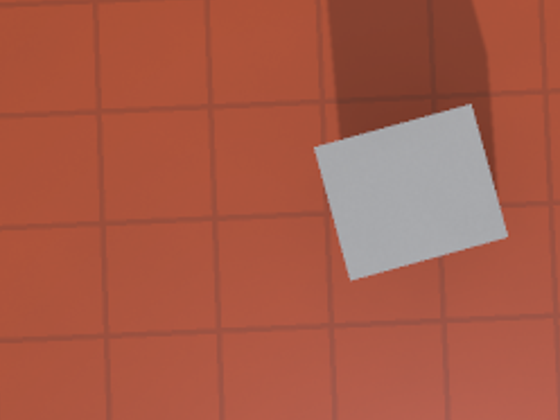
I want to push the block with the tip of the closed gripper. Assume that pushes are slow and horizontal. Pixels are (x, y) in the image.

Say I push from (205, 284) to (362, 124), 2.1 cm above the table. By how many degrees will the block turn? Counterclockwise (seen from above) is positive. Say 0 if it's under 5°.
-33
